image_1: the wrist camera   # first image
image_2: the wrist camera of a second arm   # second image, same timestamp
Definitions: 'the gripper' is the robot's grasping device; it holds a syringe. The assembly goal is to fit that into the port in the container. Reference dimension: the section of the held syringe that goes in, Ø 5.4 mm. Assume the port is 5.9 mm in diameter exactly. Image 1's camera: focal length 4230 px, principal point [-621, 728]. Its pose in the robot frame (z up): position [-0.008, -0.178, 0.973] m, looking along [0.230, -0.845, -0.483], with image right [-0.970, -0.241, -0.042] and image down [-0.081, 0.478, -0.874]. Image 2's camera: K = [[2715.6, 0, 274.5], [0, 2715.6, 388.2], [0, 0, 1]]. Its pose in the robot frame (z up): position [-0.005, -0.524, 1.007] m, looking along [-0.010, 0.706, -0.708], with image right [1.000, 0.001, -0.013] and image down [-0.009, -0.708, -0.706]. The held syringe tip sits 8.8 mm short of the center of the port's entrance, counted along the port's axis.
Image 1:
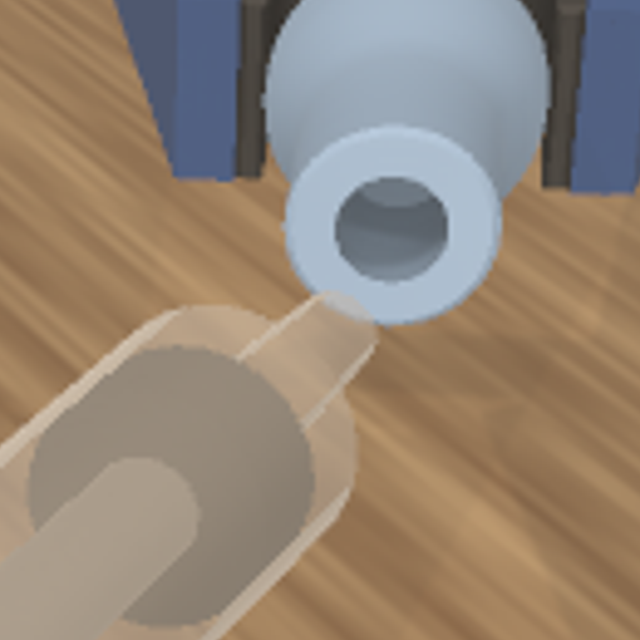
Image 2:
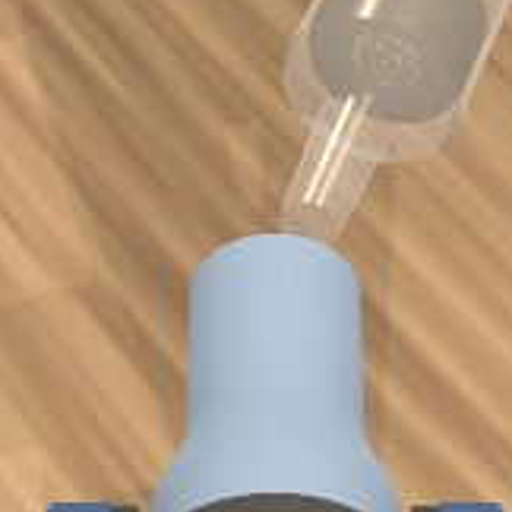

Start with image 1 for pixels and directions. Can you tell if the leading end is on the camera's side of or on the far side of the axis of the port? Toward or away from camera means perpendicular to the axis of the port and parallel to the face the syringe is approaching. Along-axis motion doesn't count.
Far side

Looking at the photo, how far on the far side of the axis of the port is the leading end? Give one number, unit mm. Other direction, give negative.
2.5

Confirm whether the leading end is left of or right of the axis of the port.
Left

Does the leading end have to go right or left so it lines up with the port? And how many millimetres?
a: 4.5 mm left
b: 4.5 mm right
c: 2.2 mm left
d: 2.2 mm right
d

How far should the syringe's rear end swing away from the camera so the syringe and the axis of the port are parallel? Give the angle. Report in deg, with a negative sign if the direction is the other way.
-2

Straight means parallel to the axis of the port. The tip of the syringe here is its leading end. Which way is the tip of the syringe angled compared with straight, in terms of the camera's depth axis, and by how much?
Toward the camera, 2°
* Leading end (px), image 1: [336, 330]
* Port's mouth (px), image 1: [391, 229]
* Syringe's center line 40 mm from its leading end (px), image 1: [9, 637]
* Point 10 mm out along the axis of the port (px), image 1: [384, 297]
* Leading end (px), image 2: [308, 225]
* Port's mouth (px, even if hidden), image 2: [274, 290]
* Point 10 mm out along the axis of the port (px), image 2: [274, 186]
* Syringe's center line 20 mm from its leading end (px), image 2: [391, 48]
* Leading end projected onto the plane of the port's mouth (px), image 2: [309, 316]
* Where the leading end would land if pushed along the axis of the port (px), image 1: [344, 271]

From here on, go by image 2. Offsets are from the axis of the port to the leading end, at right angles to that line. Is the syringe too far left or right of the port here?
right

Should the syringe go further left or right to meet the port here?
left

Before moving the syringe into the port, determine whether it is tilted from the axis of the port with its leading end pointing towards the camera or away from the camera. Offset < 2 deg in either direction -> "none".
none

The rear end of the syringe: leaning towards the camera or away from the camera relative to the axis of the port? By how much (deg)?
Away, 1 deg
